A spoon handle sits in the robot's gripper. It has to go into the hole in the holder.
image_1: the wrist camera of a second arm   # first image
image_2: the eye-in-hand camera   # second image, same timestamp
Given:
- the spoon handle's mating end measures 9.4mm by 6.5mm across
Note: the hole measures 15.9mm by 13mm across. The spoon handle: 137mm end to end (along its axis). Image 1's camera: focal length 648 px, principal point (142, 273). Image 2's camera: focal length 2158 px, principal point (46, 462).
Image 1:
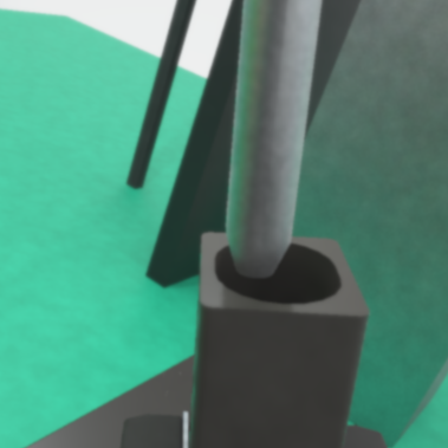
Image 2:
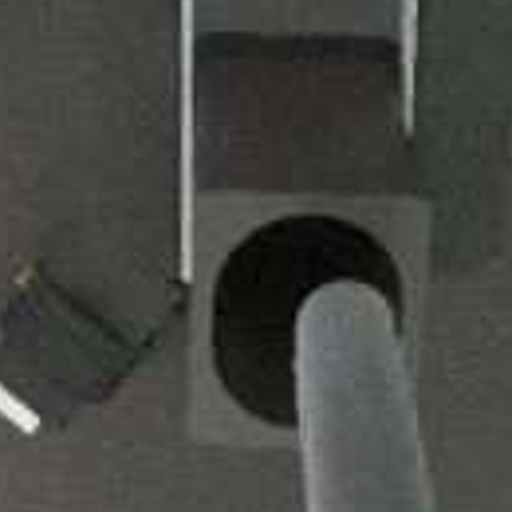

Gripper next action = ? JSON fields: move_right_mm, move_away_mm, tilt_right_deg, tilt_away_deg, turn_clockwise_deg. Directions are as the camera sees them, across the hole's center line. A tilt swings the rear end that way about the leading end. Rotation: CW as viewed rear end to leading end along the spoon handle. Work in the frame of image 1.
{"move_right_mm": 2.3, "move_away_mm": 0.3, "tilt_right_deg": 0, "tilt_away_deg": 0, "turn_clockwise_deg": 0}
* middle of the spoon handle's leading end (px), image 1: (254, 266)
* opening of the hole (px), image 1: (275, 268)
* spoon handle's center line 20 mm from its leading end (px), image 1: (274, 71)
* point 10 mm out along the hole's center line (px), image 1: (286, 178)
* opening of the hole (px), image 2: (306, 324)
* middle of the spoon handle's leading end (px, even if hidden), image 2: (340, 325)
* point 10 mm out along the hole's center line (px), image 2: (312, 379)
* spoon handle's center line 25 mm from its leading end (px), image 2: (364, 479)
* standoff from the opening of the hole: 0.2 mm
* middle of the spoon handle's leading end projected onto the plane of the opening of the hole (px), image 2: (340, 324)
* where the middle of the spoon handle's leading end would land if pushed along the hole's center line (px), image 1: (253, 267)

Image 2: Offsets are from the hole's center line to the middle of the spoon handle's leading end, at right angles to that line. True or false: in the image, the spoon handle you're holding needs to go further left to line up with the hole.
True
